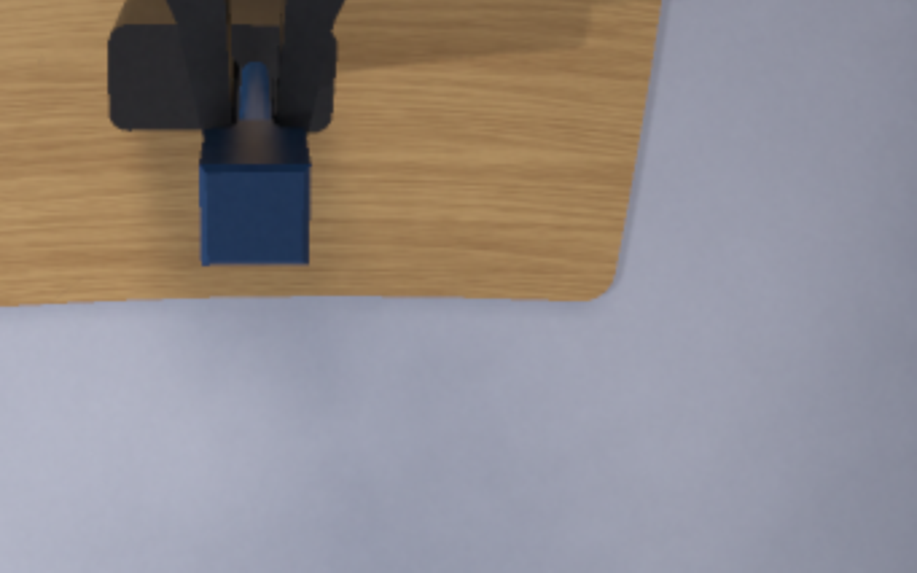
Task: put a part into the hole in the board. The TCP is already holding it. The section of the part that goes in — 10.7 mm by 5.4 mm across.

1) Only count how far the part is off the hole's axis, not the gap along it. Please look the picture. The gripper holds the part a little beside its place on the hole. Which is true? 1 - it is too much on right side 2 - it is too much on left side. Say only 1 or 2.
1
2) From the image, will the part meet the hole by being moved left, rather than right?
Yes
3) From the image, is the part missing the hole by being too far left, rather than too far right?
No
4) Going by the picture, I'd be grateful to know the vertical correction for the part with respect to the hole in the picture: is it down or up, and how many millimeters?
Down, 1.3 mm
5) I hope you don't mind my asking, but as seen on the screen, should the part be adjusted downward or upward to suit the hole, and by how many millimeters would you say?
Downward, 1.3 mm
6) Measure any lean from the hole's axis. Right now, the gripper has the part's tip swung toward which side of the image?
Right
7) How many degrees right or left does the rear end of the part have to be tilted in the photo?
2° right.
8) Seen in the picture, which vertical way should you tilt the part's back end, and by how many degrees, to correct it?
Down, 2°
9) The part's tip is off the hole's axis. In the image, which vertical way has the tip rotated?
Down
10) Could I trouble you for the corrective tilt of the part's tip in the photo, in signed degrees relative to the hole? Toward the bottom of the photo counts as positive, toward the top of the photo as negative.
-2°
